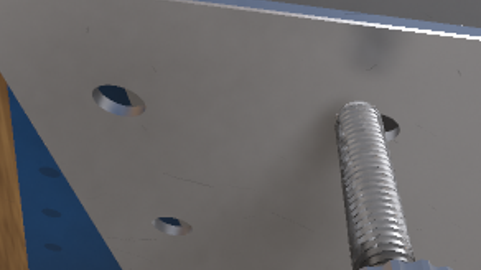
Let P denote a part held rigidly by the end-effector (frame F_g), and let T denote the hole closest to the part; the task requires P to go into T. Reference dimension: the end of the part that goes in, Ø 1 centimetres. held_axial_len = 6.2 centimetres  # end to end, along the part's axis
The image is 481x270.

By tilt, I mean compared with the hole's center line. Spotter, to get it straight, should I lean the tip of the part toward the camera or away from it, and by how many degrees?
Toward the camera, 21°

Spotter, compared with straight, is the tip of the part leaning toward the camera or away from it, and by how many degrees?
Away from the camera, 21°

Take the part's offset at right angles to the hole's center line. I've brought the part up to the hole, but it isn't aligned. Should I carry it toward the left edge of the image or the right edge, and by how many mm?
The right edge, 4.3 mm

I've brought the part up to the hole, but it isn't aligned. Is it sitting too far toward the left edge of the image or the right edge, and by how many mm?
The left edge, 4.3 mm

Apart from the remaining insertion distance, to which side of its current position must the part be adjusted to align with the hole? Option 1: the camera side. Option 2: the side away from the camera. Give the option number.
2

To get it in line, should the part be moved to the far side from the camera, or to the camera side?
To the far side from the camera, 13.0 mm.

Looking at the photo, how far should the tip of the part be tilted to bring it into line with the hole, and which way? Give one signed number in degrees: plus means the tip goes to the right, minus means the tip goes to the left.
10°

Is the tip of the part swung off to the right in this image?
No.
